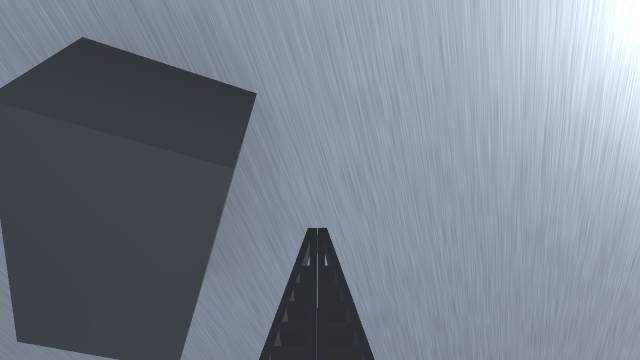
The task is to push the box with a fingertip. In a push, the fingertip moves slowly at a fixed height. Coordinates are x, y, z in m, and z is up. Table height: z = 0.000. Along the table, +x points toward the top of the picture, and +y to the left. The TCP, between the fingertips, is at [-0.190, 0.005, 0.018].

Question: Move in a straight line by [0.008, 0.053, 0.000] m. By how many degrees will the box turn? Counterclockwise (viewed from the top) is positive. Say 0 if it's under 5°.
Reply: 0

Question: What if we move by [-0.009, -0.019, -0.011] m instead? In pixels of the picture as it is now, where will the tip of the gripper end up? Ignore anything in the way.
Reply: [359, 229]

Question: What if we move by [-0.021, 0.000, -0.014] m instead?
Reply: [317, 244]

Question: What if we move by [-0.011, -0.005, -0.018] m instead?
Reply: [328, 223]
